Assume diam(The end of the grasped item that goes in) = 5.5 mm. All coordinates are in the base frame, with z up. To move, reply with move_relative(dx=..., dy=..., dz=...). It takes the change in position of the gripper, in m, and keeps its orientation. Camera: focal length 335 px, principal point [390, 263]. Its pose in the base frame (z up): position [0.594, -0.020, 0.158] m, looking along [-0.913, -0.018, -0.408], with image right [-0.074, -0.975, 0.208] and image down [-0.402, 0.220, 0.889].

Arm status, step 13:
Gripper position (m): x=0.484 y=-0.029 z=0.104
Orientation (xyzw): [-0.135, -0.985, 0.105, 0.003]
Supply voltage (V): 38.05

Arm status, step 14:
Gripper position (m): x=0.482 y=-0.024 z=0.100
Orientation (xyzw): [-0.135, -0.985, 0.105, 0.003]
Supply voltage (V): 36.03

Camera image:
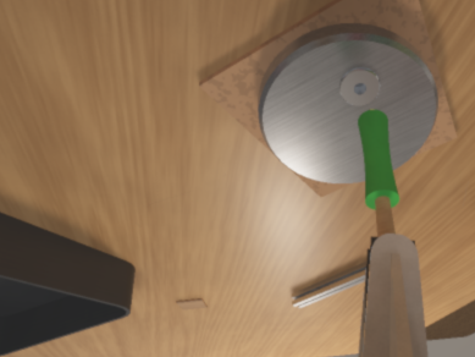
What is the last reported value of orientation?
[-0.135, -0.985, 0.105, 0.003]

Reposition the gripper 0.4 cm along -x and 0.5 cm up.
move_relative(dx=-0.004, dy=0.000, dz=0.005)

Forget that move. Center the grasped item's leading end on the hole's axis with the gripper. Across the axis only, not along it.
move_relative(dx=-0.001, dy=0.002, dz=0.000)
